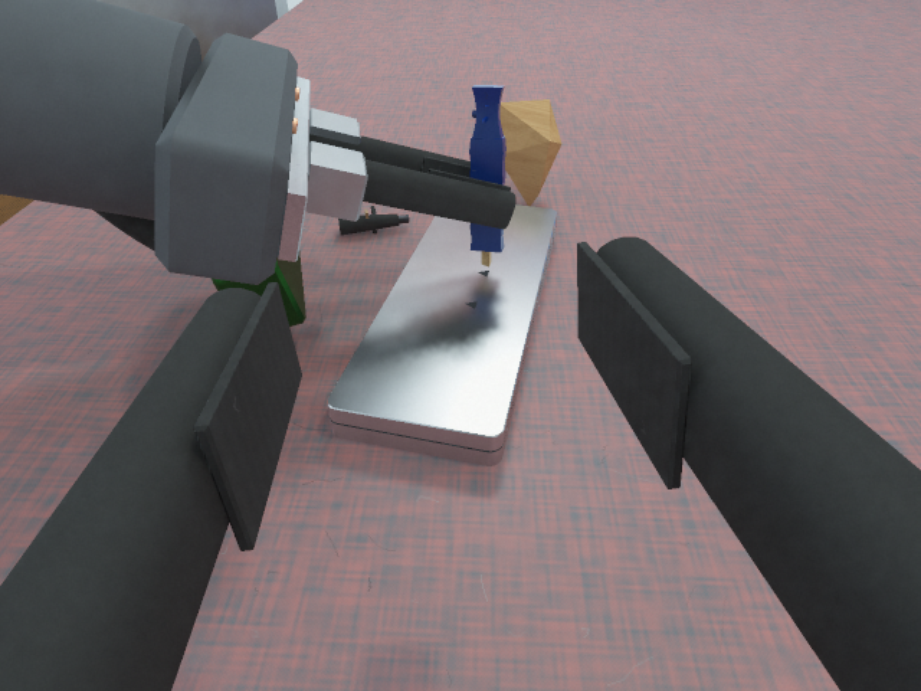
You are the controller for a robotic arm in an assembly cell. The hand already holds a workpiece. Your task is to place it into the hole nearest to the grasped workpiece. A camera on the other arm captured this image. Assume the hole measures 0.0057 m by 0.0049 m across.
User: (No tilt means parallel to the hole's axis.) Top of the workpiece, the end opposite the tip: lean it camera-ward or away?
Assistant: Camera-ward

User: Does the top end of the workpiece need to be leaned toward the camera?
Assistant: Yes

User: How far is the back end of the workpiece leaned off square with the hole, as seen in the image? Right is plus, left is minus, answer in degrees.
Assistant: -2°

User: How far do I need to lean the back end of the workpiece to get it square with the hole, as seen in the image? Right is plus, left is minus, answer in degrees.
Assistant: 2°

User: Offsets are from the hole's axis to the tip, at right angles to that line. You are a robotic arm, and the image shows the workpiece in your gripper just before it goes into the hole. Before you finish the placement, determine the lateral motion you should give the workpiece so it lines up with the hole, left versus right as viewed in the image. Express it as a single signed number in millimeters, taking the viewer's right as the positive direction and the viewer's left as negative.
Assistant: -1.0 mm

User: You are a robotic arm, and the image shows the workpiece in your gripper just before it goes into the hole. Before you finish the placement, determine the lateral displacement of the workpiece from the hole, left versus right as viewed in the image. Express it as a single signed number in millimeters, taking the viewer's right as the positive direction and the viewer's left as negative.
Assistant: +1.0 mm

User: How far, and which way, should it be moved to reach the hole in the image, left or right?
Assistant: 1.0 mm left
